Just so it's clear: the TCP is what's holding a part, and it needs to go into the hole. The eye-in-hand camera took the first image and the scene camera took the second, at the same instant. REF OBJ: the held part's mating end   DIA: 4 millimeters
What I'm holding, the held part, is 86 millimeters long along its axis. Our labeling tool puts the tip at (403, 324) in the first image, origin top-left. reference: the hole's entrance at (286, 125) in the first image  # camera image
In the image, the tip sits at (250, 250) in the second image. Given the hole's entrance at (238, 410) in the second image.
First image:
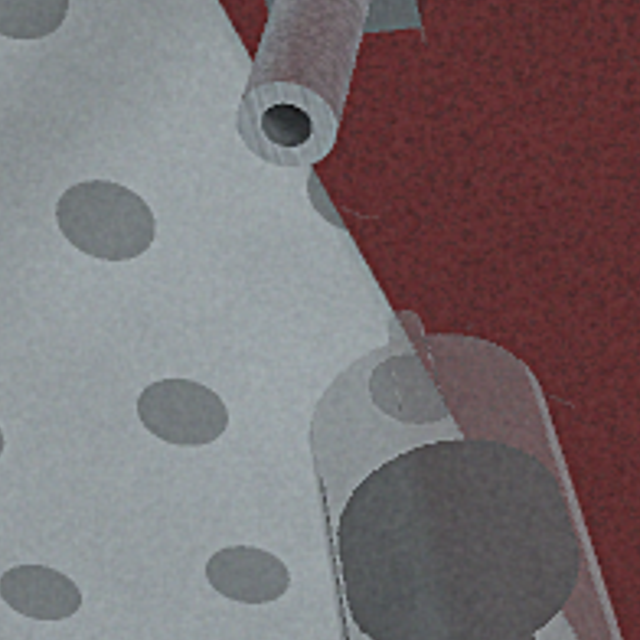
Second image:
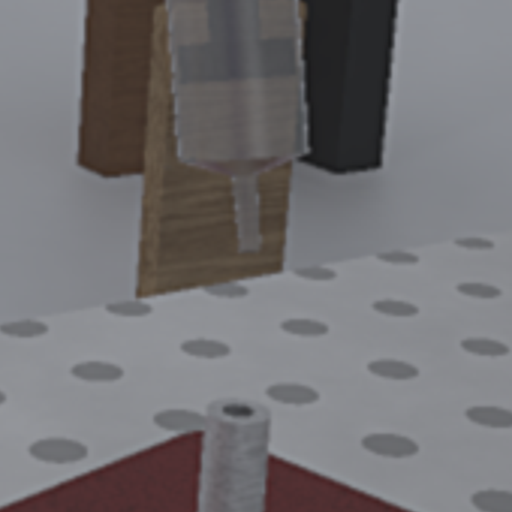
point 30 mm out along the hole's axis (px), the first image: (230, 316)
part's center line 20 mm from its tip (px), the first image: (437, 468)
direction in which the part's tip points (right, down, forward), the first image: [-0.20, -0.60, 0.78]
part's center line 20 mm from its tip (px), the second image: (241, 124)
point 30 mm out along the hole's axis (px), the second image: (254, 222)
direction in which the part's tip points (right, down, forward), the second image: [0.07, 1.00, 0.04]
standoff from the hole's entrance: 20.8 mm
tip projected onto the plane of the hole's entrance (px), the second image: (240, 373)
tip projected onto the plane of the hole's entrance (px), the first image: (425, 194)
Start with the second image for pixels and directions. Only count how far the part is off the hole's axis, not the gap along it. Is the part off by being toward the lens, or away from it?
Away from the lens, 15.6 mm.
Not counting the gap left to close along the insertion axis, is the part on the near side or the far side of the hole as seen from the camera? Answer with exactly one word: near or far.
far
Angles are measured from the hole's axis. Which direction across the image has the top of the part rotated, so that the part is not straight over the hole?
Left
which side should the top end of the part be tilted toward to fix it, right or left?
right
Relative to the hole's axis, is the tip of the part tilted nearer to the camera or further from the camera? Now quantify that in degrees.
11.8° nearer
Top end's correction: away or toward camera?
toward
